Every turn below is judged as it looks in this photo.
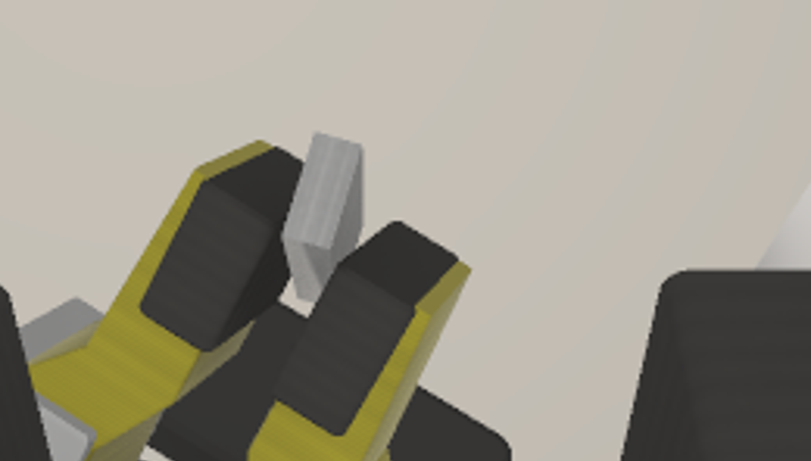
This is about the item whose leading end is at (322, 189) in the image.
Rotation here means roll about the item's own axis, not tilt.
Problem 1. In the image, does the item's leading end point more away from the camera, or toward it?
Toward
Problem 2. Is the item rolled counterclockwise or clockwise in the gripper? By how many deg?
16° counterclockwise
